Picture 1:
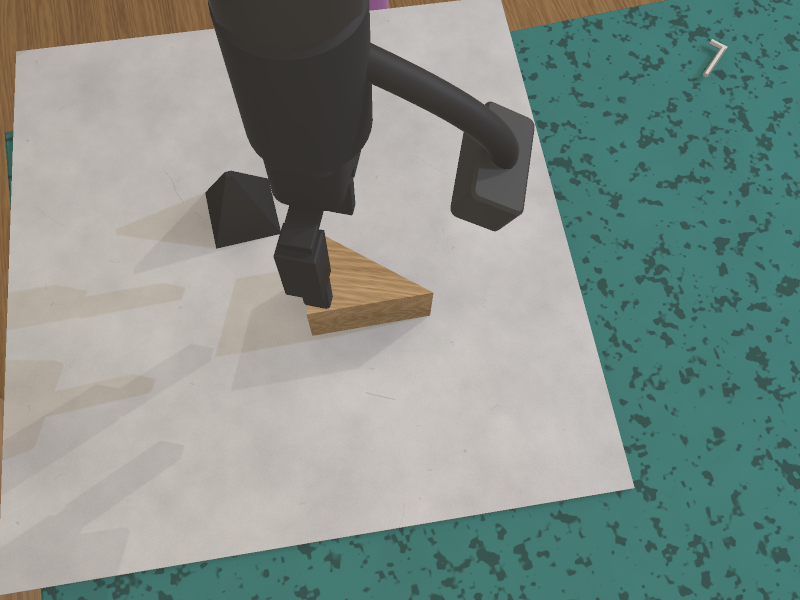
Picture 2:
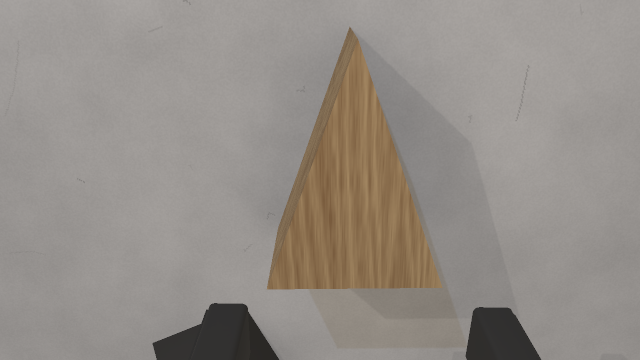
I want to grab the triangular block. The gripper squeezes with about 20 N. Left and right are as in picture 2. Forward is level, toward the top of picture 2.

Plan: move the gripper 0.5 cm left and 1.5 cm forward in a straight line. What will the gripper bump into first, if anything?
Nothing
